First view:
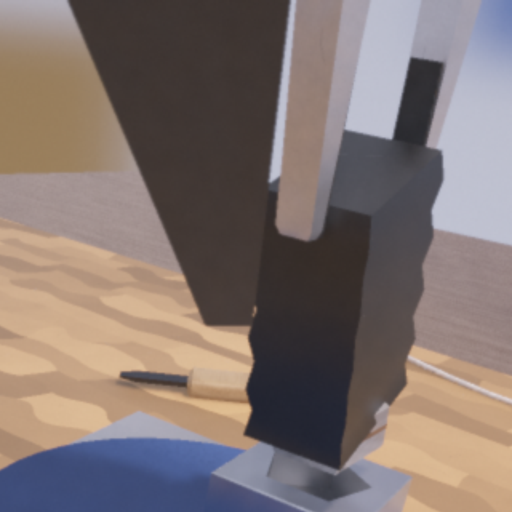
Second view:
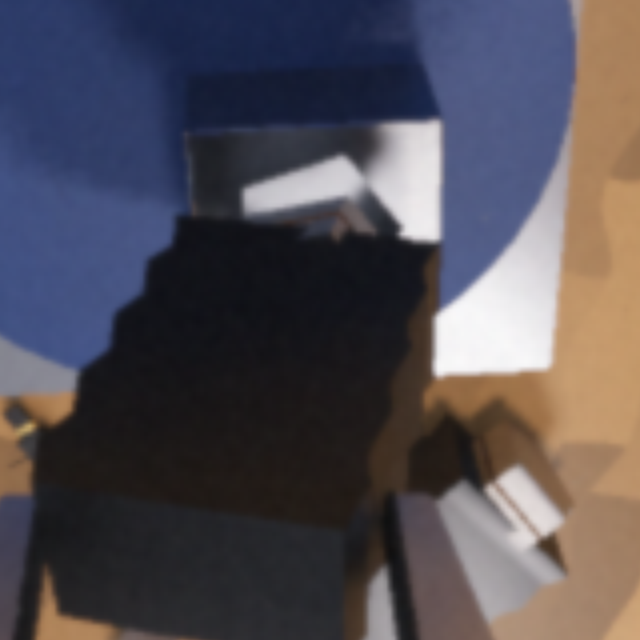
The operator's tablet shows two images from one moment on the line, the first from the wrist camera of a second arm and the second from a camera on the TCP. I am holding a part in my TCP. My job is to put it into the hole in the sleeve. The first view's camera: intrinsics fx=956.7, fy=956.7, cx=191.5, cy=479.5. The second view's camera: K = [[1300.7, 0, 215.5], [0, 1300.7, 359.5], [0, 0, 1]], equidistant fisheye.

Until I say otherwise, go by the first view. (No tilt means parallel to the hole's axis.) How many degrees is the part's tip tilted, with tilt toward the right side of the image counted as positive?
6°
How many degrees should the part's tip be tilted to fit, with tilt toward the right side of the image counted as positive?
-6°
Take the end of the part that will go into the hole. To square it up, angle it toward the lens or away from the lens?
Toward the lens
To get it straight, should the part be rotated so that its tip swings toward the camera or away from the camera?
Toward the camera
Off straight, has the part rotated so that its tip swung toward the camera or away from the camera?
Away from the camera
